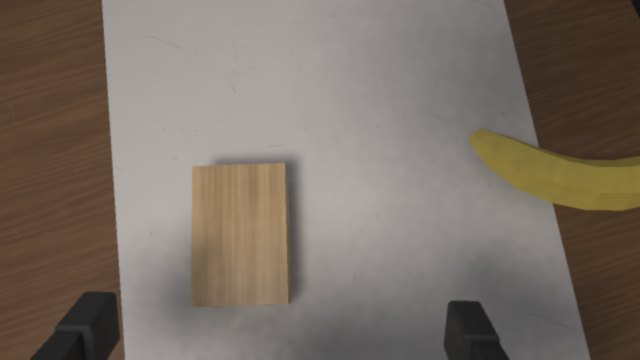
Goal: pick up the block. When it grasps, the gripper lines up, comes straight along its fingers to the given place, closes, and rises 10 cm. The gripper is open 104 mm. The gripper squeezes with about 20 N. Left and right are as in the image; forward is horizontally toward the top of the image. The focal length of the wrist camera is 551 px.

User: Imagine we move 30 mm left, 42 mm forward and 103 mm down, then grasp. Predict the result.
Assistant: It's held firmly, and lifts cleanly.
